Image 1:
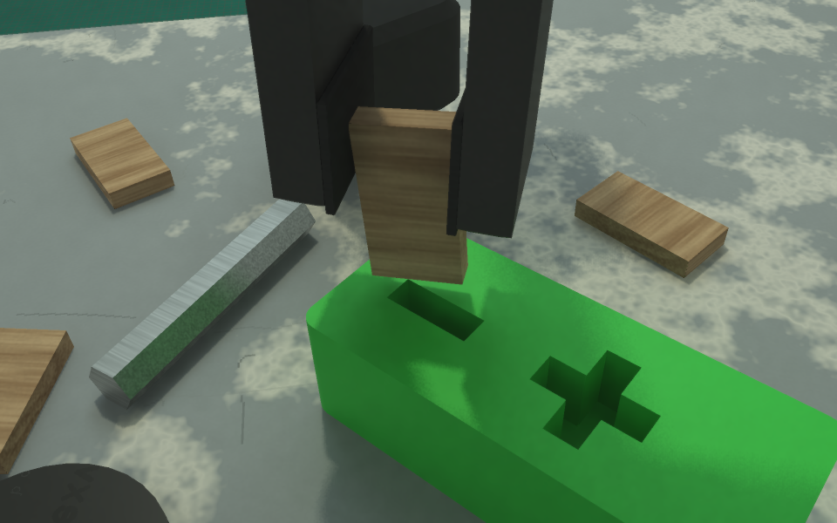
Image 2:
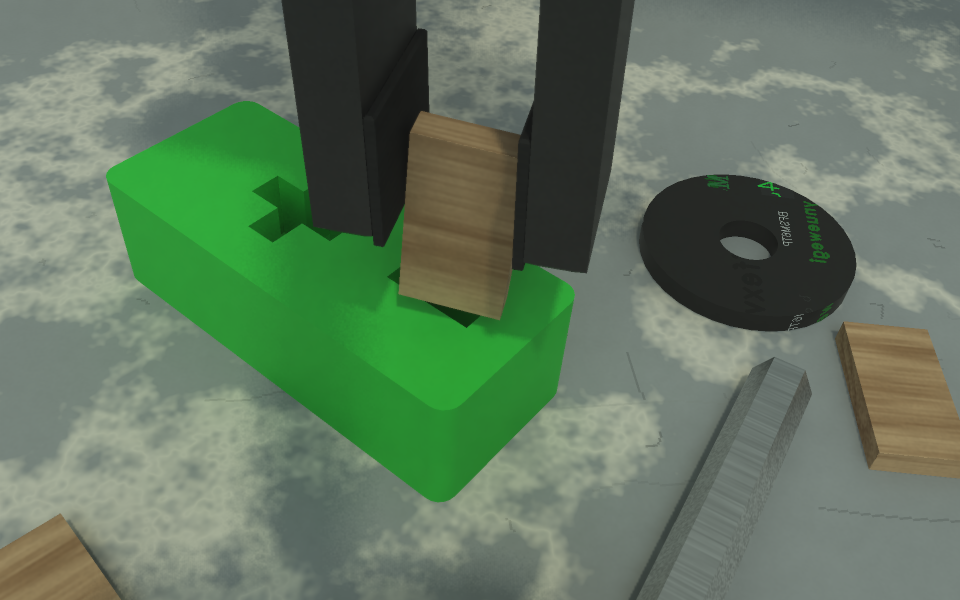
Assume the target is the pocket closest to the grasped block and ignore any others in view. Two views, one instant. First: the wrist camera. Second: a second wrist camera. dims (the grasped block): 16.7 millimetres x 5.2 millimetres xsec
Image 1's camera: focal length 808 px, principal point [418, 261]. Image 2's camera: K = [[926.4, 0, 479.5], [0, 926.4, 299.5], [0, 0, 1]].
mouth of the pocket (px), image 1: [434, 308]
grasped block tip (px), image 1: [420, 270]
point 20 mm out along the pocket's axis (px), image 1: [432, 223]
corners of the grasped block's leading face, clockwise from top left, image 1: [379, 256], [468, 265], [462, 284], [372, 275]
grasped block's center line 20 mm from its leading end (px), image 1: [410, 180]
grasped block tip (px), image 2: [453, 296]
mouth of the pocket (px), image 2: [437, 292]
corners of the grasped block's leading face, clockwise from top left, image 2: [408, 272], [507, 297], [499, 320], [398, 294]
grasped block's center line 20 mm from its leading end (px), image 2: [465, 201]
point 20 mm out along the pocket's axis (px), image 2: [441, 199]
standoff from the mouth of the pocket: 4.6 mm
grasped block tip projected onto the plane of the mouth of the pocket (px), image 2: [452, 315]
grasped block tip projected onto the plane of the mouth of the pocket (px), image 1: [420, 288]

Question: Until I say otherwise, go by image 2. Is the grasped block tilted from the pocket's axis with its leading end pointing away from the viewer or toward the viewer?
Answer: away

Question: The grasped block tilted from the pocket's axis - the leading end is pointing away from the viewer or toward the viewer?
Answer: away

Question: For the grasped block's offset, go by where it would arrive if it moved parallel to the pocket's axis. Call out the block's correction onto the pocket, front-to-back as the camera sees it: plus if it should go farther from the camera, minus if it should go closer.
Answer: +5.3 mm

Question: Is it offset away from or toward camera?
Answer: Toward

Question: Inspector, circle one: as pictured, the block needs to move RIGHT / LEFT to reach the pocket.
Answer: Left

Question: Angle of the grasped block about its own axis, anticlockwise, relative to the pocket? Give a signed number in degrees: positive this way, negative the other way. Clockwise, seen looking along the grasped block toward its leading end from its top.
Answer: 25

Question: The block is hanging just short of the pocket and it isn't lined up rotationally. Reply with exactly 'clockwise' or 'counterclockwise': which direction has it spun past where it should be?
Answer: counterclockwise

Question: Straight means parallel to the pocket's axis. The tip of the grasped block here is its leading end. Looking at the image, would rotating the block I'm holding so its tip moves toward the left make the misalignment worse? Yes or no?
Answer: Yes

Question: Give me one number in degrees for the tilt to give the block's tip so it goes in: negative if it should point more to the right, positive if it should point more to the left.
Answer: -3°

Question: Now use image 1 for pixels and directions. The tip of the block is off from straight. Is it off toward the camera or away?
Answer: toward
